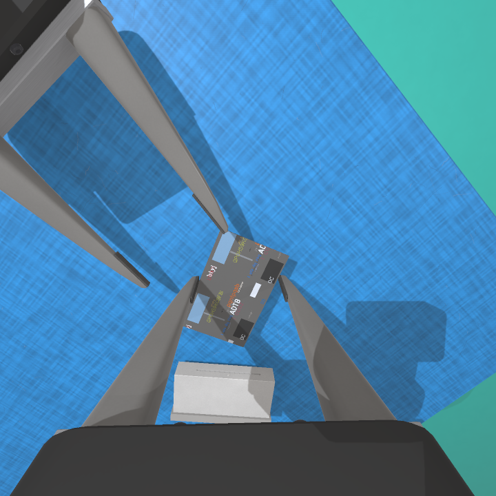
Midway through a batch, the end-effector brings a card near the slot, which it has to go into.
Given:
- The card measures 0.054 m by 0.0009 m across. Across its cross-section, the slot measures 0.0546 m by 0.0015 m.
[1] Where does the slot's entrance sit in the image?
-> (228, 372)
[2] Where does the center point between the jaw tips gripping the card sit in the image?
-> (238, 277)
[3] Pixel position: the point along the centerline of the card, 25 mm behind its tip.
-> (224, 311)
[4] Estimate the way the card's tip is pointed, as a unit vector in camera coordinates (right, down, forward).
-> [-0.39, 0.88, 0.26]
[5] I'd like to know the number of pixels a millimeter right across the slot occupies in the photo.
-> 1.2
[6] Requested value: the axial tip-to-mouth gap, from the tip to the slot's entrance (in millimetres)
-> 35
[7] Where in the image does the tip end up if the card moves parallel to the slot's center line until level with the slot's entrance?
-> (209, 371)
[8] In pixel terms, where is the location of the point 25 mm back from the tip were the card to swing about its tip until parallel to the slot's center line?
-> (214, 308)
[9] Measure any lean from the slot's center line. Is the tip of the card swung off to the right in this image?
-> No.
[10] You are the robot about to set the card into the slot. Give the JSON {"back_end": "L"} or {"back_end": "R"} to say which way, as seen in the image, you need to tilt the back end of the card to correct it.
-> {"back_end": "L"}
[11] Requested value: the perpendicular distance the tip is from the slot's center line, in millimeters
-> 16
